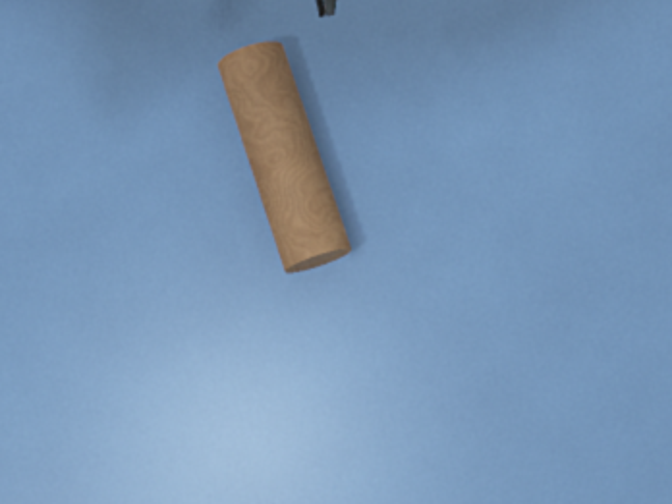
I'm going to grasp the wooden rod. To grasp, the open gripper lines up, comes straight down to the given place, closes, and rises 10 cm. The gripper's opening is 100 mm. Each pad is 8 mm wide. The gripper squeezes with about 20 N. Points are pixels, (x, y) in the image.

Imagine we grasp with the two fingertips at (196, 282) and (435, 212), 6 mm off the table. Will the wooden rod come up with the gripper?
Yes.
